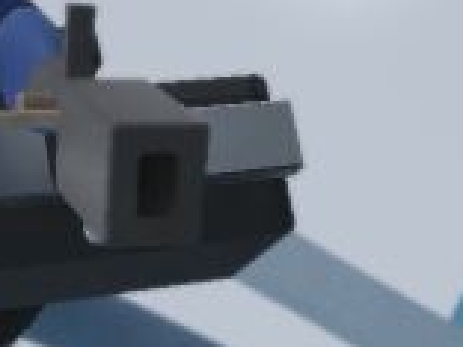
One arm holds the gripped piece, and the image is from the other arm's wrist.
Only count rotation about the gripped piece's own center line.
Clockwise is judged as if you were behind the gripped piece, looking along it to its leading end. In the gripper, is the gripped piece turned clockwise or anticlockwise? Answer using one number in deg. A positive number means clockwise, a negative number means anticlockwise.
-5.1
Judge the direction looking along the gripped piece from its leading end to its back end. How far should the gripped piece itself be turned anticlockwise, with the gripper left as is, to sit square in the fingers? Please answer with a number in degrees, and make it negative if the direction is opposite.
5.1
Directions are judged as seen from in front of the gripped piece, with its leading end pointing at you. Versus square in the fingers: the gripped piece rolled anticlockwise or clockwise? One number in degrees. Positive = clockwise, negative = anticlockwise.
5.1
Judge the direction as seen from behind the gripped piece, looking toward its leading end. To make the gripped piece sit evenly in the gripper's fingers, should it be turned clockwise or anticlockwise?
clockwise
